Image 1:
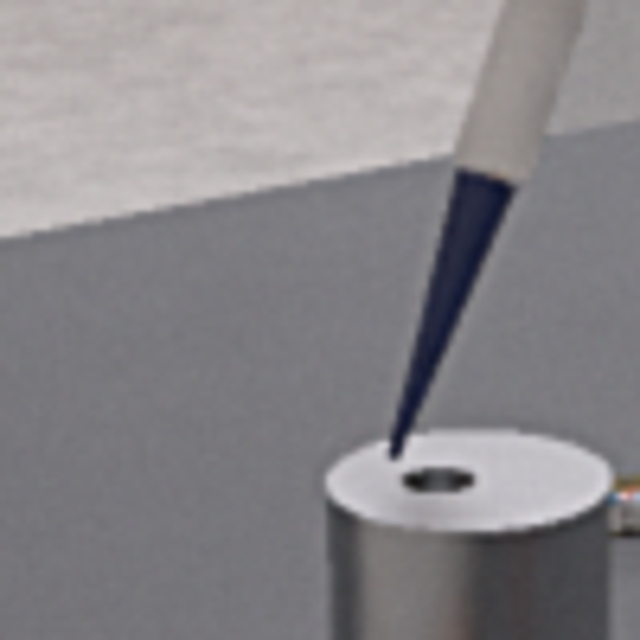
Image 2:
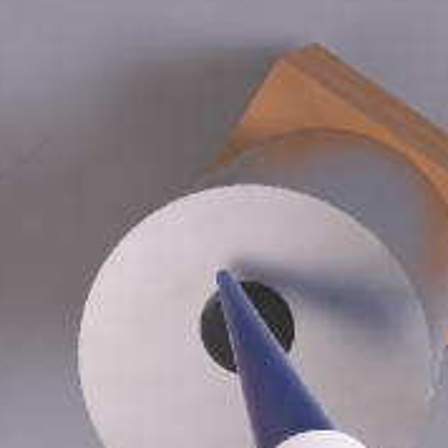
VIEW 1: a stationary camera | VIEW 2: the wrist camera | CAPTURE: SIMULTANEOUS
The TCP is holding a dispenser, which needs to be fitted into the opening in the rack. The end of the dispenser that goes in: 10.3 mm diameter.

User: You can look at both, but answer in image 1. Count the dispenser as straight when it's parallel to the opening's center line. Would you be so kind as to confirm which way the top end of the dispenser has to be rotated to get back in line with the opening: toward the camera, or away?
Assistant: Toward
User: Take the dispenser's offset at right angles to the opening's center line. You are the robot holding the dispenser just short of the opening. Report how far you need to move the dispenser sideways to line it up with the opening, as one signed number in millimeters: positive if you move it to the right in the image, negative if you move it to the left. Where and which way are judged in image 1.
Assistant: +8 mm
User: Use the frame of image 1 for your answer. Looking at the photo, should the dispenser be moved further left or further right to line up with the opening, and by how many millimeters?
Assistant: Further right, 8 mm
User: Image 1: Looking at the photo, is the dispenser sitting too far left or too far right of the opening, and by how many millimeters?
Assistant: Too far left, 8 mm
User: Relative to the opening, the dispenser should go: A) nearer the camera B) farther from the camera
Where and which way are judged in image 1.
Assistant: B
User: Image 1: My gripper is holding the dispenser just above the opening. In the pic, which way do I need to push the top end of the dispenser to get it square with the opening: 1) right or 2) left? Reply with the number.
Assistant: 2
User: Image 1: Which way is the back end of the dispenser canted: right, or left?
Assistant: It's canted right.
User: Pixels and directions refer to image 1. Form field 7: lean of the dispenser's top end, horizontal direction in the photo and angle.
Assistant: Right, 19°
